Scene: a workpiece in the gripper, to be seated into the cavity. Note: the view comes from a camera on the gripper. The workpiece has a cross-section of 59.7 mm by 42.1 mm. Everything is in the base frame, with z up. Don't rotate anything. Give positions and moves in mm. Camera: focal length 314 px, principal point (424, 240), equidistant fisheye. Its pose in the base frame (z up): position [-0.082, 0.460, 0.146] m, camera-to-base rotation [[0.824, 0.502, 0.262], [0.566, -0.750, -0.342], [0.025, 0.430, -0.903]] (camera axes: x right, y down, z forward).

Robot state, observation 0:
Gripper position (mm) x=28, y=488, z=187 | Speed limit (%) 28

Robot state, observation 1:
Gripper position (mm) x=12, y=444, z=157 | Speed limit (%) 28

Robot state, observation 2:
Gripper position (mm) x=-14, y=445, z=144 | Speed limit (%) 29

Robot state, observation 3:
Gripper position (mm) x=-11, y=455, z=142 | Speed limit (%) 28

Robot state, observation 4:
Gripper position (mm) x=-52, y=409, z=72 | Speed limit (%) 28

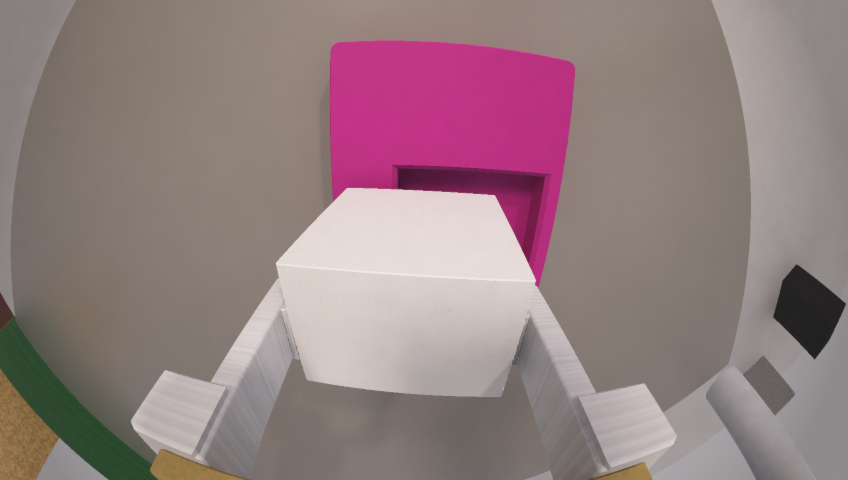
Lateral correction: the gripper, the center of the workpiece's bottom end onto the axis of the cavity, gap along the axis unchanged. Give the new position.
x=-34, y=424, z=72
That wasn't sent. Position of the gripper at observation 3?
x=-11, y=455, z=142
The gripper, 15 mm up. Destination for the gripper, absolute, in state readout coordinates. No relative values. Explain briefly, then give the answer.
Now at x=-52, y=409, z=72
Move by x=0, y=0, z=15
x: -52 + 0 = -52
y: 409 + 0 = 409
z: 72 + 15 = 87
Final answer: x=-52, y=409, z=87
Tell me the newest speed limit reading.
28%
